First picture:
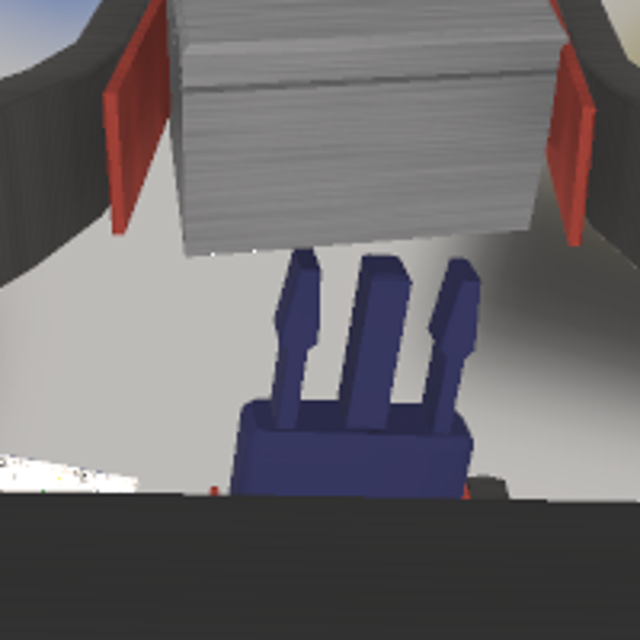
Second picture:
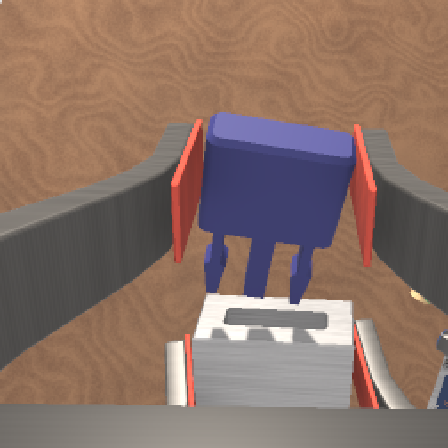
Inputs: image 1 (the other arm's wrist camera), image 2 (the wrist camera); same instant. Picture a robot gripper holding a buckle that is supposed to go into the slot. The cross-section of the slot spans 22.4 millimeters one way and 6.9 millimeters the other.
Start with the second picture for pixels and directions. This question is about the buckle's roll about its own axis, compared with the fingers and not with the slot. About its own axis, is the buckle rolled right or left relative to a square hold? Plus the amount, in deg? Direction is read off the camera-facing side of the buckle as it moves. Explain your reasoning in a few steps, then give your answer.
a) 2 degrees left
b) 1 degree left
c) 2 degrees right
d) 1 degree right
Across its leading end, its midline runs from (207, 281) to (299, 293)
Square in the fingers, that would run from (207, 282) to (299, 292)
So it's rolled about 2° left
Final answer: a
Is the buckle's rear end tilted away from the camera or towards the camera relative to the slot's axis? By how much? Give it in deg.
20 degrees towards
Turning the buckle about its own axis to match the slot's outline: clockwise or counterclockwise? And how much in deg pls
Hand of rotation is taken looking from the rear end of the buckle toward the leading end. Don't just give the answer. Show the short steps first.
Across its leading end, its midline runs from (207, 281) to (299, 293)
Matched to the slot, that would run from (208, 279) to (299, 295)
So it's rolled about 3° counterclockwise
Final answer: 3 degrees clockwise
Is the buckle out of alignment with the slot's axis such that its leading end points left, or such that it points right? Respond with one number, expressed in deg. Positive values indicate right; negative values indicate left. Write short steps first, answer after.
Leading end at (254, 287)
30 mm back along its center line: (274, 182)
If it were straight, that would be at (254, 151)
The difference has a component of 20.5 px right
At about 5.43 px/mm, that's 20.5 / 5.43 = 3.8 mm
Its rear end leans asin(3.8 / 30) = 7° that way, so its leading end points left
Final answer: -7
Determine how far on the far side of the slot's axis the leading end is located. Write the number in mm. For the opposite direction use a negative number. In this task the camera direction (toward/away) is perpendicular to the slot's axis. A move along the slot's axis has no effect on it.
-2.4
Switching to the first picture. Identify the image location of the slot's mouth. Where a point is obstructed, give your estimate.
(345, 184)
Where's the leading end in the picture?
(387, 264)
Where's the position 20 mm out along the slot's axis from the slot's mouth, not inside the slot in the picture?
(333, 320)
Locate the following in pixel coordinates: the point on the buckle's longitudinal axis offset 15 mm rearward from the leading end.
(364, 389)
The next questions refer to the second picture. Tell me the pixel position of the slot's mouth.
(276, 318)
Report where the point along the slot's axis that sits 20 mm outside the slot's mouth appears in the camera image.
(278, 235)
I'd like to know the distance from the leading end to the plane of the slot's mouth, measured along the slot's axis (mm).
9.1
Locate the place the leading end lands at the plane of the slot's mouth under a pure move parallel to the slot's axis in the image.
(253, 324)
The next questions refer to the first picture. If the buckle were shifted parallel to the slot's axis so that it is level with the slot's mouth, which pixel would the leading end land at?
(395, 199)
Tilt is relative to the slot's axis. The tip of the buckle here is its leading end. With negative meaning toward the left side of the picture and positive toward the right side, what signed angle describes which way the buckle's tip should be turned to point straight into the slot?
-4°
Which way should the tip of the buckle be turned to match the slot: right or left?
Left
